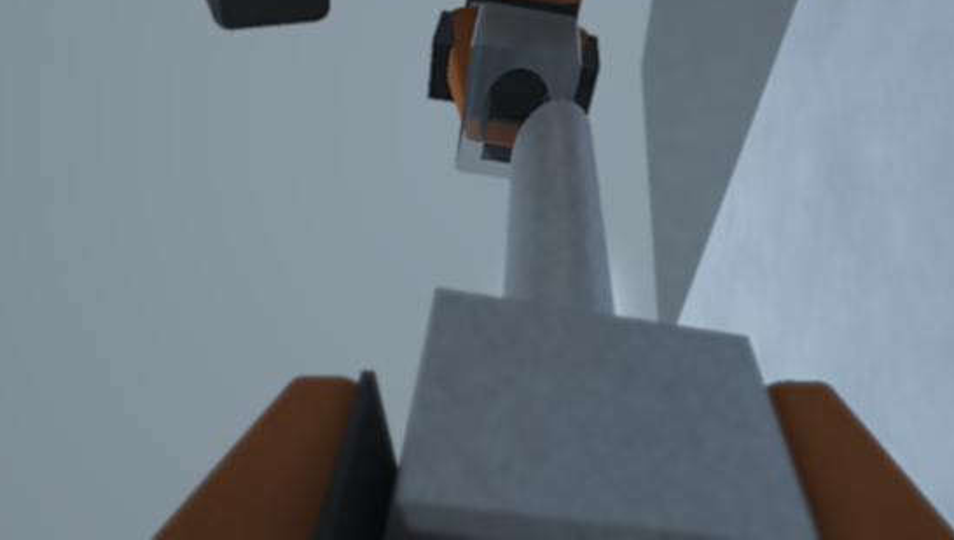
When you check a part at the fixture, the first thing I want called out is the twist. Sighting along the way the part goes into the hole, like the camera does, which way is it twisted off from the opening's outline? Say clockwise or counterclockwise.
clockwise
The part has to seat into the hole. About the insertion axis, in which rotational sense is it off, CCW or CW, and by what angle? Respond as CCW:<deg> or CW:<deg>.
CW:3
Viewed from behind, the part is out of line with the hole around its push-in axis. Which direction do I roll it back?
Counterclockwise
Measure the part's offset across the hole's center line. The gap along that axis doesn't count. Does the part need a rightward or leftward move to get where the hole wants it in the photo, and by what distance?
Leftward, 5.7 mm
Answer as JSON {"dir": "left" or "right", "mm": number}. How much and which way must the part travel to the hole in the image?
{"dir": "left", "mm": 5.7}
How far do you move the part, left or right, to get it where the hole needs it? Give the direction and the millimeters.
5.7 mm left
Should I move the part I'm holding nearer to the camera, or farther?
I should move it farther.
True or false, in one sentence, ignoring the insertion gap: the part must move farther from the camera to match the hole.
True, it must move farther from the camera.
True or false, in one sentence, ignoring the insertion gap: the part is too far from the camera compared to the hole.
False, it is not too far from the camera.
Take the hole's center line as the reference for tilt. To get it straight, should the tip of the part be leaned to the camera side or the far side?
Lean it 2° to the camera side.
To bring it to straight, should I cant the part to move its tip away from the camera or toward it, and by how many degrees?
Tip toward the camera, 2°
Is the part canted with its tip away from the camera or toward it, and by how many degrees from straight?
Tip away from the camera, 2°
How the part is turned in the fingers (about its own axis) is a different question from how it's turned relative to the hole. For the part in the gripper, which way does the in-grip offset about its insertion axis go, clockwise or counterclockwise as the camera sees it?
clockwise
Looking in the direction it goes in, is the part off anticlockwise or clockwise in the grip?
clockwise
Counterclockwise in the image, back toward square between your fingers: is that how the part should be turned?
Yes
